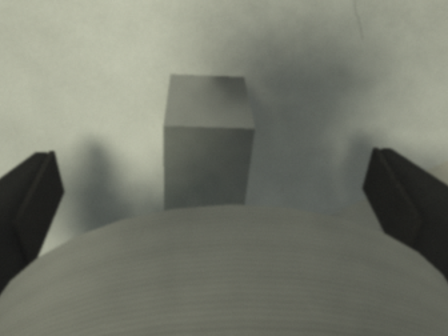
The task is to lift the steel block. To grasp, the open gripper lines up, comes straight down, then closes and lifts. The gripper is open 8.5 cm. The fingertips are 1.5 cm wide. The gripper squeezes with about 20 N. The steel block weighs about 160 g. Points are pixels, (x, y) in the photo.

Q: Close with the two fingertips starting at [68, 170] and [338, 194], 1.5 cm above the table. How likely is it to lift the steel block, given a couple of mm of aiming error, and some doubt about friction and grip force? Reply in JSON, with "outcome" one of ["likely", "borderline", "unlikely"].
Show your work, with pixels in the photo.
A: Way in: clear.
The fingers overlap it by 1.3 cm from their tips.
Width at the pads: 2.3 cm
Once gripped, the pads press on it head-on.
Weight: about 160 g
Center of mass: [205, 144], 1.3 cm horizontally from the middle of where it's gripped
The pads can hold that.
Answer: {"outcome": "likely"}
